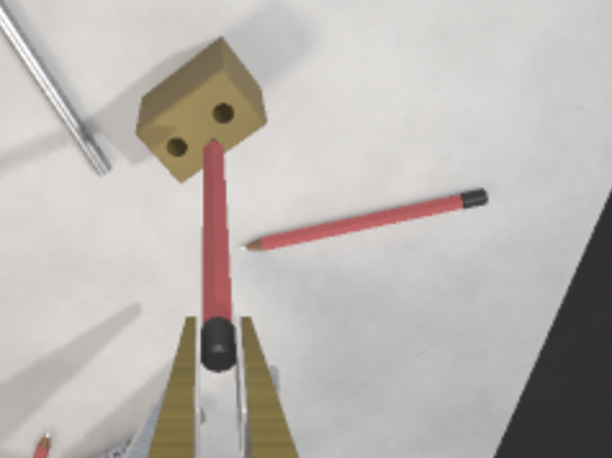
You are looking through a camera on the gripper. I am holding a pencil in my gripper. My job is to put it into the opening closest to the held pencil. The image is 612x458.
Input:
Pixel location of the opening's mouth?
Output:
(223, 113)
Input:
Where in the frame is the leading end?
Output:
(213, 138)
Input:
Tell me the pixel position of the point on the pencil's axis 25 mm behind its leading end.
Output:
(214, 168)
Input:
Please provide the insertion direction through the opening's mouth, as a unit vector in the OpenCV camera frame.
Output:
[0.00, -0.55, 0.84]
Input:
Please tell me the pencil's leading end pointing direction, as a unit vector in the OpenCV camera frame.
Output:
[0.00, -0.55, 0.84]
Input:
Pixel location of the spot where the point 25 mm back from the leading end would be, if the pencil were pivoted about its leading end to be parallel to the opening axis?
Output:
(214, 168)
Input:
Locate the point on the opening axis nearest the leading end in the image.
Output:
(224, 138)
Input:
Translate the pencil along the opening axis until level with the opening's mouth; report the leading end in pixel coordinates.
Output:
(212, 113)
